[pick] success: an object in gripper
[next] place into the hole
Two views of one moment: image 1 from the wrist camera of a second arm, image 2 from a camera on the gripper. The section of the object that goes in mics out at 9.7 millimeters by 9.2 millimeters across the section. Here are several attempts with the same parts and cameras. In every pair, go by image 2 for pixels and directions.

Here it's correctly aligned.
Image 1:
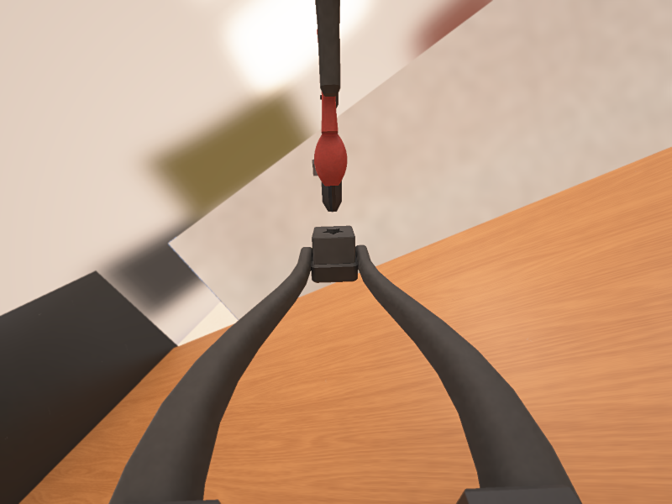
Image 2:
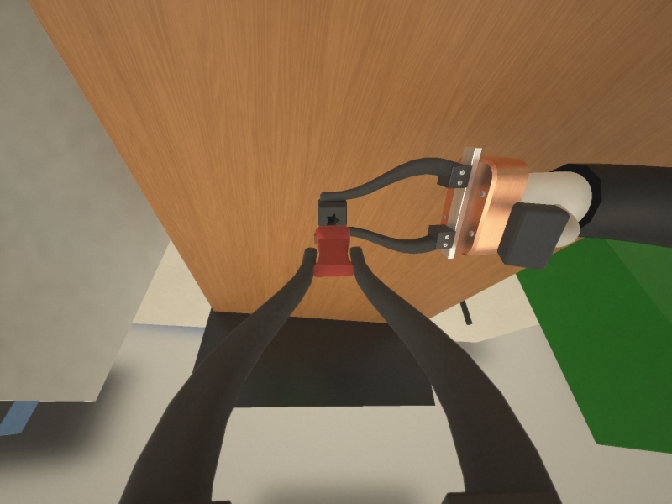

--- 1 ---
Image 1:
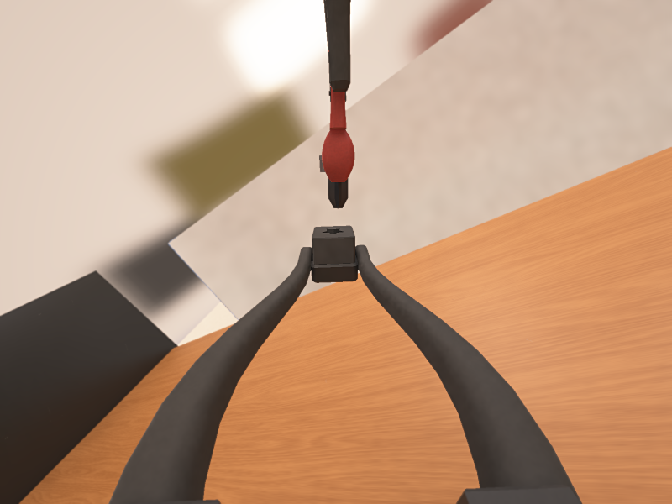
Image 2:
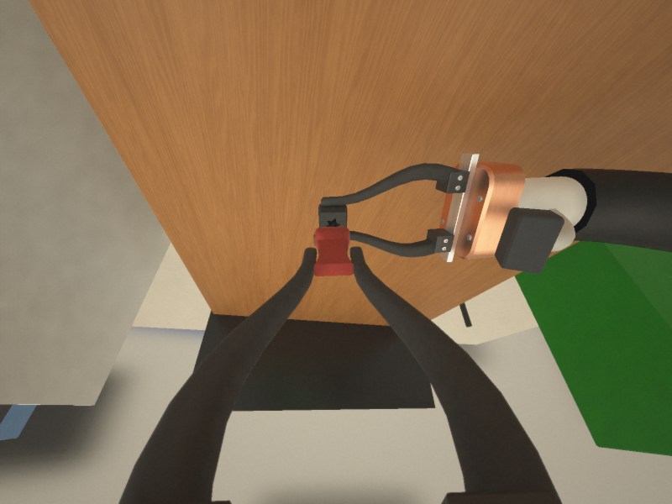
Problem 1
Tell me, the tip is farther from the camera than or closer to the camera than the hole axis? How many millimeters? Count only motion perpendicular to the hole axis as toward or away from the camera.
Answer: 2.9 mm closer
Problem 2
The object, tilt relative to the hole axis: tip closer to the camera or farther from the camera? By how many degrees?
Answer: 1.1° farther
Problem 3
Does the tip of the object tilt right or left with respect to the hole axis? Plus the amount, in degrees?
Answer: 0.3° left
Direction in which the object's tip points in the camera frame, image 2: [-0.03, -0.45, 0.89]
